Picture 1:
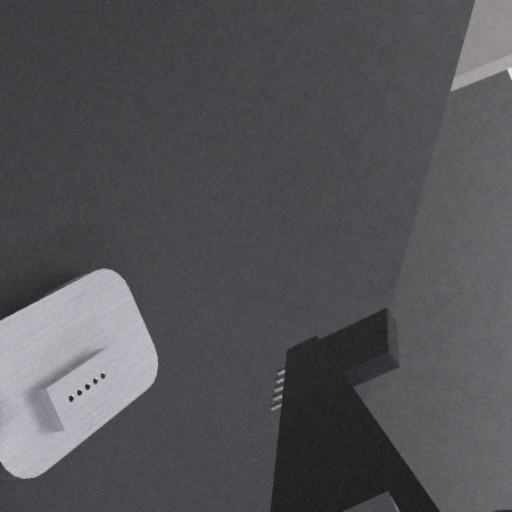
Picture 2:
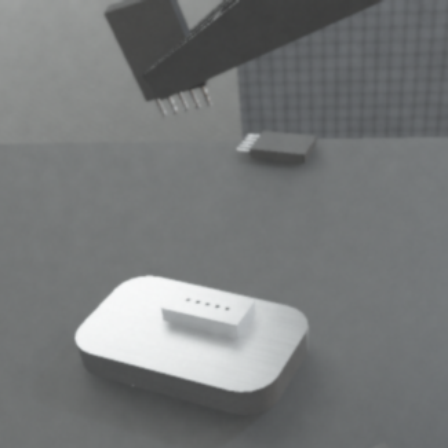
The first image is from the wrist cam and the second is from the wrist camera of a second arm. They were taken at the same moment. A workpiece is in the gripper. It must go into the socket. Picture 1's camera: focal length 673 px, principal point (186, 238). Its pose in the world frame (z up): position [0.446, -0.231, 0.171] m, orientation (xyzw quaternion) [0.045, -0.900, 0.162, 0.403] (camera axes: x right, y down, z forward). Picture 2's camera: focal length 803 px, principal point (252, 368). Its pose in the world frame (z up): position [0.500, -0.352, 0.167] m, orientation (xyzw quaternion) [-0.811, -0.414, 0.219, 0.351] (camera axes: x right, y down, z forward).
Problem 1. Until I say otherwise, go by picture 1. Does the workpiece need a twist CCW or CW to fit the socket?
It needs a 14° twist CW.
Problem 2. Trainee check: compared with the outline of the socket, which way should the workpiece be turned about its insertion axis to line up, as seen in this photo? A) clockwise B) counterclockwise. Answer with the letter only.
A
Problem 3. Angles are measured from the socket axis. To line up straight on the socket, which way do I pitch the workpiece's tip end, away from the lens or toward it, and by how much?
Away from the lens, 9°
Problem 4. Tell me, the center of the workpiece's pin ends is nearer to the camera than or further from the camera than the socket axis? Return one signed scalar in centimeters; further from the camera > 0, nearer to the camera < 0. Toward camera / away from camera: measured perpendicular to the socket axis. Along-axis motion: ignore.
0.9
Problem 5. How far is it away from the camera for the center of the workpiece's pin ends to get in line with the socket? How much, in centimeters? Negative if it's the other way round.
-0.9
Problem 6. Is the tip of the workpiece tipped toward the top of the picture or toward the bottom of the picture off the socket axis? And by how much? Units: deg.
Down, 14 degrees
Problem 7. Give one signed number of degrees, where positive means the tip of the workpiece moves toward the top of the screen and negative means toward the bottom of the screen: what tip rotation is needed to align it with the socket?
14
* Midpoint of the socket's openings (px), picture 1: (88, 386)
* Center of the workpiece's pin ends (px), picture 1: (275, 389)
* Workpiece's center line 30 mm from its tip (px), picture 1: (383, 340)
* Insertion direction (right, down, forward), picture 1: [-0.74, 0.26, 0.62]
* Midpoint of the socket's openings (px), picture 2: (207, 304)
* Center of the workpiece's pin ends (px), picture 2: (186, 110)
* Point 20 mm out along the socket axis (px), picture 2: (200, 251)
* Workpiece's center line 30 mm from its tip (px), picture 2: (140, 8)
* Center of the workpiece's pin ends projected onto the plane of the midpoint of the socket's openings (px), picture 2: (208, 281)
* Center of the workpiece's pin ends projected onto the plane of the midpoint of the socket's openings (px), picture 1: (115, 411)
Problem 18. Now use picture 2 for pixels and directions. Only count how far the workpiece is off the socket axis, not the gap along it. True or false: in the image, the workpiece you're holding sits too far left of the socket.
False
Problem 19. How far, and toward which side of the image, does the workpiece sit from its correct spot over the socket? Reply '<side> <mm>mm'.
right 1mm
